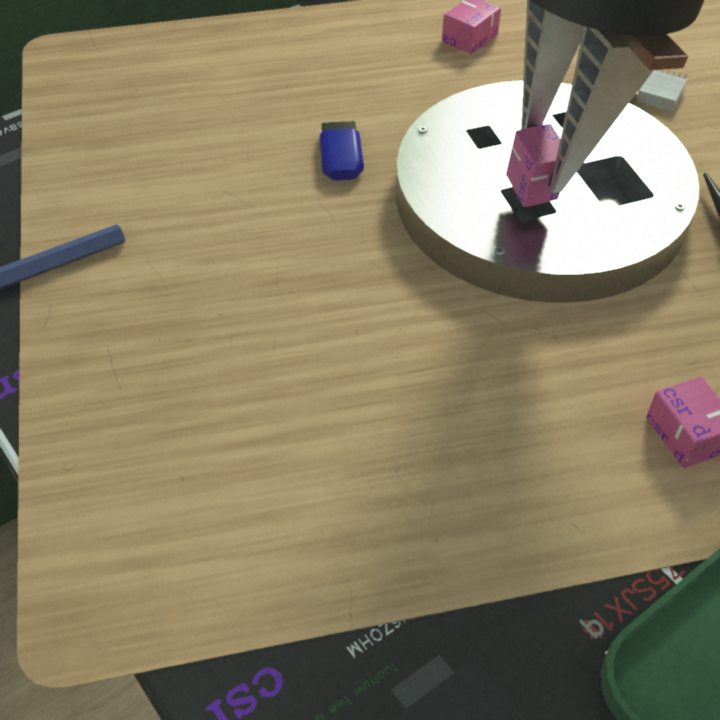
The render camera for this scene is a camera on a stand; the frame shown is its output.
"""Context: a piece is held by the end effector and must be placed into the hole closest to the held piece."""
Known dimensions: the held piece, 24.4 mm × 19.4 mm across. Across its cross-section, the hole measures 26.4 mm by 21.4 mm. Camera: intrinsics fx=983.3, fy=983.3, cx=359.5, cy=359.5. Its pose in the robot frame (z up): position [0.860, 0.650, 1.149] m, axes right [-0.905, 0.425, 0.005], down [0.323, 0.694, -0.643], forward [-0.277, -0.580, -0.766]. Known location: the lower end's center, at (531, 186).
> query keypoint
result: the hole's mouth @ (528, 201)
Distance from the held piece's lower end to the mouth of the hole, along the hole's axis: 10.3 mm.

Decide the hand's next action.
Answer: Tilt the piece's back end 3 degrees left and 6 degrees to the far side, pivoting on its lower end. Then slide it straight in.
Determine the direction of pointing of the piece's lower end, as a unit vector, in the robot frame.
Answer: [-0.02, -0.12, -0.99]
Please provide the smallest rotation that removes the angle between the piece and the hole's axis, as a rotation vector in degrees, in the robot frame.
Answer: [7, -1, 0]
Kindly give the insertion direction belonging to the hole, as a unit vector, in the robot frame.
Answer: [0.00, 0.00, -1.00]
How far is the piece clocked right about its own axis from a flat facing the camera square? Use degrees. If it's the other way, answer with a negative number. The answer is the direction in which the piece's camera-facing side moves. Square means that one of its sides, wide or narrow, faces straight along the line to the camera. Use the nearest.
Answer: +35
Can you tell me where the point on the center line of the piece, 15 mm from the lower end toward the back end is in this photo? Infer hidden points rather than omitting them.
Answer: (537, 165)
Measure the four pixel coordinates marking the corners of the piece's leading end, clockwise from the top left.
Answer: (504, 173), (539, 165), (559, 199), (523, 208)
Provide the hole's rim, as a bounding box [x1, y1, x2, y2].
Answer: [498, 181, 558, 222]
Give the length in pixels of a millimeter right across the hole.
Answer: 2.0
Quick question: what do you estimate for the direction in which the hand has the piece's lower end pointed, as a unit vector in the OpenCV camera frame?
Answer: [-0.04, 0.55, 0.84]
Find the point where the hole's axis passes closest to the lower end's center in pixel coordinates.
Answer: (531, 185)
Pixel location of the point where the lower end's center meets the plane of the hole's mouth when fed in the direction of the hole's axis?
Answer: (528, 202)
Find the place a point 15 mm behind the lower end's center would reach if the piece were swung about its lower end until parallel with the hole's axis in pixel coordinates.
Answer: (535, 162)
